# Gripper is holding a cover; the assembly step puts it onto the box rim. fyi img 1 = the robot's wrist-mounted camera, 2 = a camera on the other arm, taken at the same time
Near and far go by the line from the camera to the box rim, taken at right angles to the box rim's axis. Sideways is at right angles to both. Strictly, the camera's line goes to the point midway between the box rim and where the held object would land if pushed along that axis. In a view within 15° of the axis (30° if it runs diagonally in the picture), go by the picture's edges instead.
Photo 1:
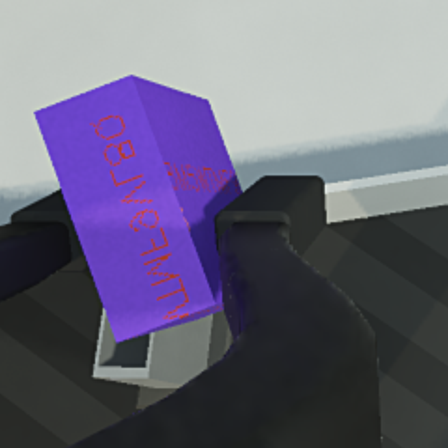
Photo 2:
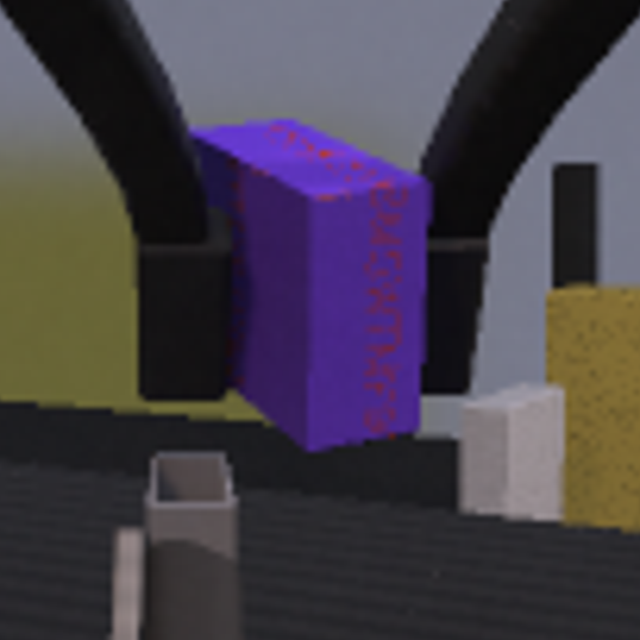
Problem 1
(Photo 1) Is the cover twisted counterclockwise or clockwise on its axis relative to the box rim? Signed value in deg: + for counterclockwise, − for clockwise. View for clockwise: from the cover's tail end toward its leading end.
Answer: 22
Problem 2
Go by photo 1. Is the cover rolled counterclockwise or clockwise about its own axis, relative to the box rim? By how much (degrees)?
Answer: counterclockwise, 22 deg
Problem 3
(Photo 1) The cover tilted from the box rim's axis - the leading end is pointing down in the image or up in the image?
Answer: up
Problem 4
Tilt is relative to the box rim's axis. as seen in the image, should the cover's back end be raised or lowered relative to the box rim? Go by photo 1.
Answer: it should be raised.
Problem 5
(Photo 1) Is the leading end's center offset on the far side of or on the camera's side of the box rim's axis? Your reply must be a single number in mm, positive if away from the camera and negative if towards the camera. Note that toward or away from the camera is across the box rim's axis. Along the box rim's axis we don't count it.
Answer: -6
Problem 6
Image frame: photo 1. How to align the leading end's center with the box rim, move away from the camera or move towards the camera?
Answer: away
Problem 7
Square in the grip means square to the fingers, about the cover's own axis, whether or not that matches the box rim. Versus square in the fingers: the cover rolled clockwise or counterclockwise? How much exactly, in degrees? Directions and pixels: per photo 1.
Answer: counterclockwise, 21 deg
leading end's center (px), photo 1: [203, 209]
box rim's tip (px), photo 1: [132, 292]
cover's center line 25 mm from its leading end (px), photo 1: [132, 207]
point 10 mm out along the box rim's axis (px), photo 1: [104, 281]
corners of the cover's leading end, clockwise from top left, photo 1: [129, 130], [209, 100], [279, 288], [198, 319]
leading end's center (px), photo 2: [297, 392]
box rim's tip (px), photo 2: [189, 478]
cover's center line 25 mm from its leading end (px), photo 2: [300, 176]
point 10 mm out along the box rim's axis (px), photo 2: [188, 385]
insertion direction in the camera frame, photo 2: [0.02, 0.99, 0.13]
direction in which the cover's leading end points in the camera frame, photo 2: [0.01, 0.93, 0.36]
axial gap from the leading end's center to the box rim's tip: 7 mm
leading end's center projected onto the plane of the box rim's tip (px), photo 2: [297, 456]
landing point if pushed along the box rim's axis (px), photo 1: [219, 220]
